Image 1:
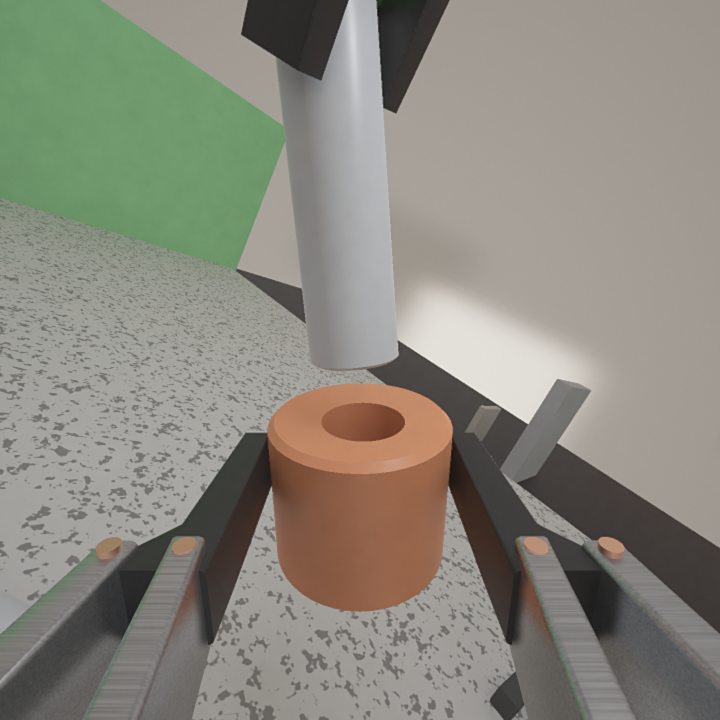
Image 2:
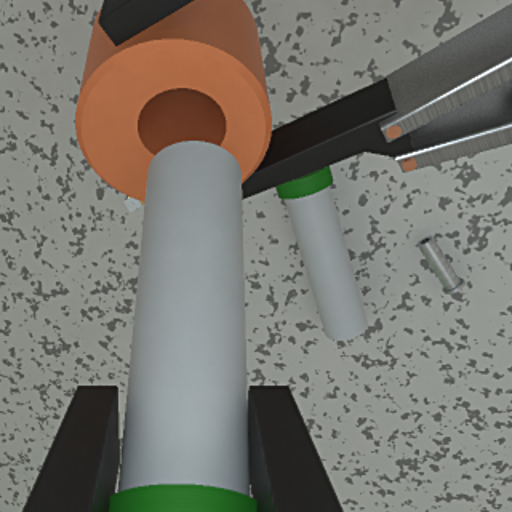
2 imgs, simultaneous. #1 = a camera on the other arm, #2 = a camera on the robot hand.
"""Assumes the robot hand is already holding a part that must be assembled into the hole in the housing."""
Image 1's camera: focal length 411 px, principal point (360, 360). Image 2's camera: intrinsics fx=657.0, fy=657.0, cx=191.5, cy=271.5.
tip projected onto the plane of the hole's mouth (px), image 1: (354, 424)
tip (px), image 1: (354, 360)
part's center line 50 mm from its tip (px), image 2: (189, 324)
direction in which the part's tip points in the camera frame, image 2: [0.03, -0.80, 0.60]

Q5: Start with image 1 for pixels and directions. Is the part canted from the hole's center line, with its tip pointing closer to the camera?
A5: yes

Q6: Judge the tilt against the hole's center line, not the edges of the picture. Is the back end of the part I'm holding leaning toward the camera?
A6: No.
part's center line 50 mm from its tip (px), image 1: (338, 182)
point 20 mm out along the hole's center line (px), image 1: (363, 361)
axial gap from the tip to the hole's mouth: 21 mm

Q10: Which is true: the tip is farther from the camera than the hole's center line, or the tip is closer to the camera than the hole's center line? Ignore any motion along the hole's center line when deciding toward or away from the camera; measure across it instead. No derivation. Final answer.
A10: closer

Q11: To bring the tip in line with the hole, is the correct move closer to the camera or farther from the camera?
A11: farther
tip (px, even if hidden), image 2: (194, 173)
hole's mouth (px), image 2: (182, 127)
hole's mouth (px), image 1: (363, 420)
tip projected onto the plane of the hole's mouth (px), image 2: (193, 130)
